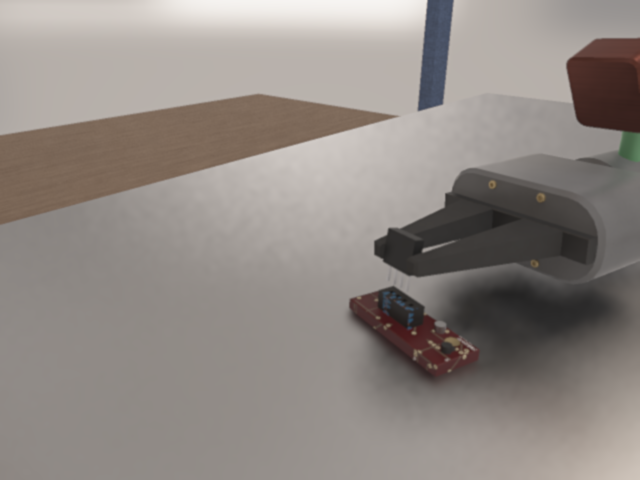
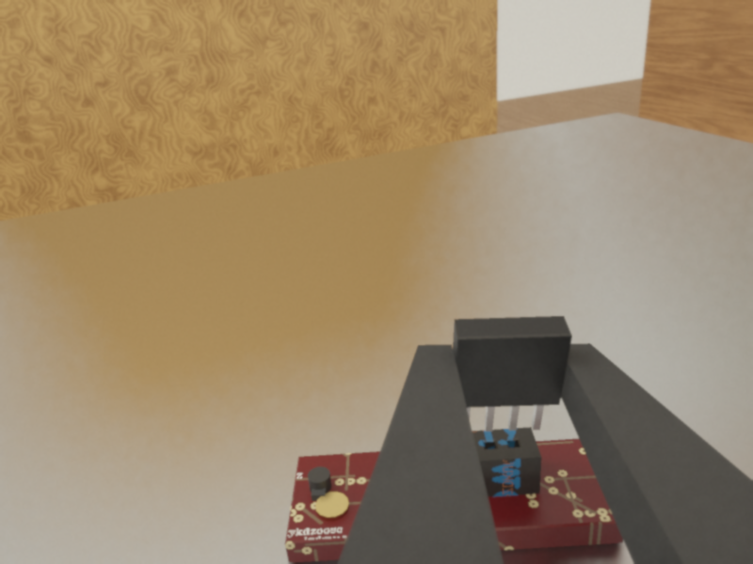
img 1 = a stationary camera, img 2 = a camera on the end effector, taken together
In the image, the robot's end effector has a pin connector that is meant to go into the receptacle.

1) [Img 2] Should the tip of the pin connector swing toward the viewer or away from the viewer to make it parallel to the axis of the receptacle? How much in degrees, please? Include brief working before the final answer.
Tip at (500, 428)
20 mm back along its center line: (508, 358)
If it were straight, that would be at (500, 349)
The difference has a component of 7.6 px toward the viewer
At about 2.74 px/mm, that's 7.6 / 2.74 = 2.8 mm
Its upper end leans asin(2.8 / 20) = 8° that way, so its tip points away from the viewer
Answer: toward, 8 degrees
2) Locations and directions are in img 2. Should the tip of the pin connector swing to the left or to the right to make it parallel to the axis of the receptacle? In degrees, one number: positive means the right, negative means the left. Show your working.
Tip at (500, 428)
20 mm back along its center line: (508, 358)
If it were straight, that would be at (500, 349)
The difference has a component of 7.1 px to the right
At about 5.12 px/mm, that's 7.1 / 5.12 = 1.4 mm
Its upper end leans asin(1.4 / 20) = 4° that way, so its tip points to the left
Answer: 4
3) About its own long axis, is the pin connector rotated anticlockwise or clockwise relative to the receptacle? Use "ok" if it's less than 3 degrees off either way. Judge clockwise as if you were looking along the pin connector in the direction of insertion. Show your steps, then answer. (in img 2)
Across its tip, its midline runs from (461, 429) to (539, 427)
Matched to the receptacle, that would run from (461, 429) to (539, 427)
So it's rolled about 0°
Answer: ok
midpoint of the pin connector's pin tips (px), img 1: (396, 285)
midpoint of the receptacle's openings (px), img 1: (401, 297)
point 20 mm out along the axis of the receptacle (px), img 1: (404, 262)
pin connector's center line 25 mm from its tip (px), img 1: (404, 239)
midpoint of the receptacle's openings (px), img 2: (478, 445)
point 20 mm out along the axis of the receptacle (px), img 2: (477, 369)
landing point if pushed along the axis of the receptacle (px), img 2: (500, 445)
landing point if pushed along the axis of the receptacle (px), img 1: (396, 293)
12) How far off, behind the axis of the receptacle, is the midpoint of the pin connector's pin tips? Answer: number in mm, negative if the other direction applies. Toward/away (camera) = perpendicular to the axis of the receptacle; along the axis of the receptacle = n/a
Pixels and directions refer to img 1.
3.8
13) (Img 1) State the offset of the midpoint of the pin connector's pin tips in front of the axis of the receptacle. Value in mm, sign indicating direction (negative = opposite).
-3.8
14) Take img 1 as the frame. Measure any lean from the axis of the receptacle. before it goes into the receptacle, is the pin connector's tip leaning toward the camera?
yes
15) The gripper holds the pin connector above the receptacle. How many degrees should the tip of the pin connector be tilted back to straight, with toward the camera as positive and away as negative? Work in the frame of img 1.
-8°
